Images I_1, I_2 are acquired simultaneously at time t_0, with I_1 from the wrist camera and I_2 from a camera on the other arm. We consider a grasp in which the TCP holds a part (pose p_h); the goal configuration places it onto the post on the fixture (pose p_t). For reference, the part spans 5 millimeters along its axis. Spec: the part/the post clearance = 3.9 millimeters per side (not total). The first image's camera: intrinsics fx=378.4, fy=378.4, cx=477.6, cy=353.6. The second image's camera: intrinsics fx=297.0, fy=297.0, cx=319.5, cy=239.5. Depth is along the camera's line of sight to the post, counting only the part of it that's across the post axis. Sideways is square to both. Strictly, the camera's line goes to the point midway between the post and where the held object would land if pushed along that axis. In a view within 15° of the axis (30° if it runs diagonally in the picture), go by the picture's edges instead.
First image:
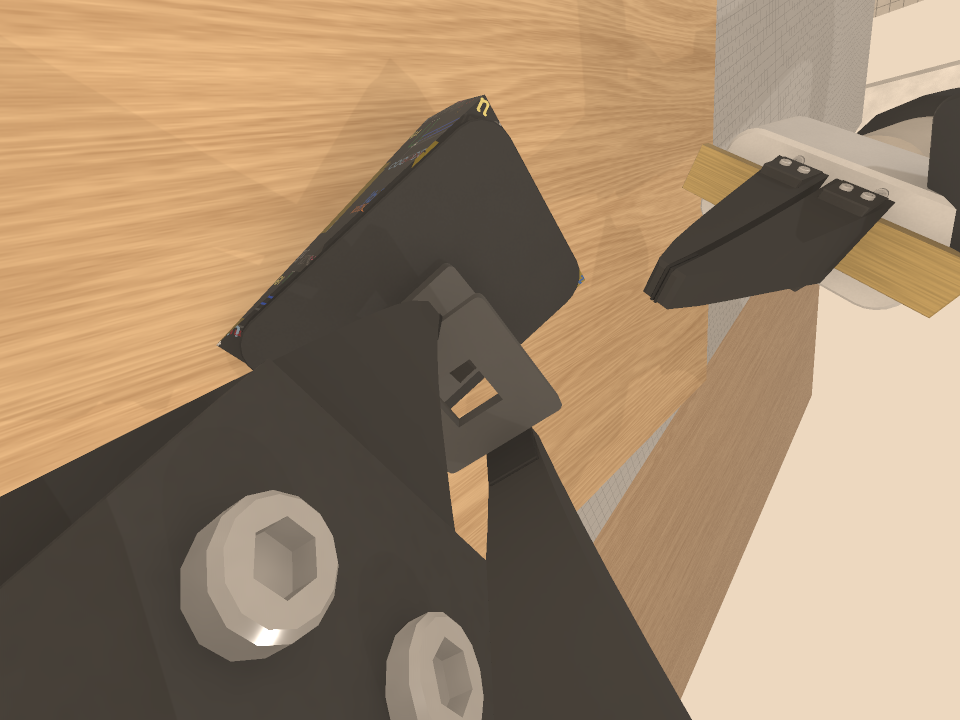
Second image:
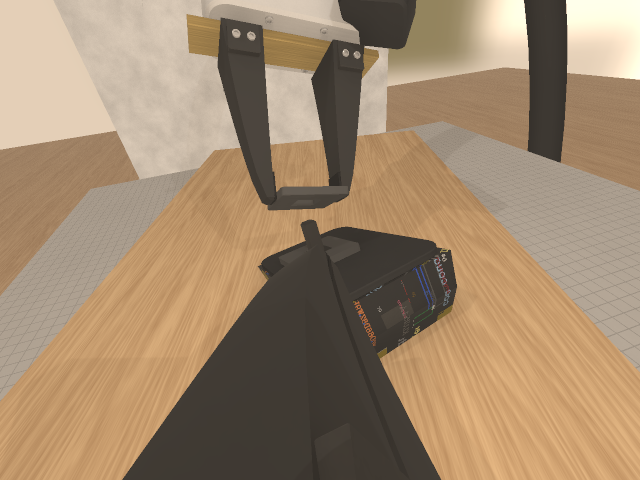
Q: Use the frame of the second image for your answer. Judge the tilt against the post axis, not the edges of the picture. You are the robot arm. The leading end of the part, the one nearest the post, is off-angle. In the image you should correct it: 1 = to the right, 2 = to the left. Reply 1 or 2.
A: 1
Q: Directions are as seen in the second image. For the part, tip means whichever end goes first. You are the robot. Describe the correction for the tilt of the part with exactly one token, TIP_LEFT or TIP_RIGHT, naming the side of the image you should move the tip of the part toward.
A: TIP_RIGHT
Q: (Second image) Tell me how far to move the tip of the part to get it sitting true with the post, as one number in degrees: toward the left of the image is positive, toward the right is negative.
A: -11°
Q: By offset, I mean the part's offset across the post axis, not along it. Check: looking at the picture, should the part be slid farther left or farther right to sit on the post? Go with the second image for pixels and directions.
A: Farther left
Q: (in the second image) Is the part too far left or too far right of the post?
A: right
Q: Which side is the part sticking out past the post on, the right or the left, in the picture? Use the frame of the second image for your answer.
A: right
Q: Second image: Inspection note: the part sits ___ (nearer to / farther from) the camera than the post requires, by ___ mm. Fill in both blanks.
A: Farther from, 3 mm
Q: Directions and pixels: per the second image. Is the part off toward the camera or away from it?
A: away
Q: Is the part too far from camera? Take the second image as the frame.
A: Yes
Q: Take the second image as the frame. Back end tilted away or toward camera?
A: away
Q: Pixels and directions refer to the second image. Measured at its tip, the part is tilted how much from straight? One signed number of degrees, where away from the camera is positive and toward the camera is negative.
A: -20°
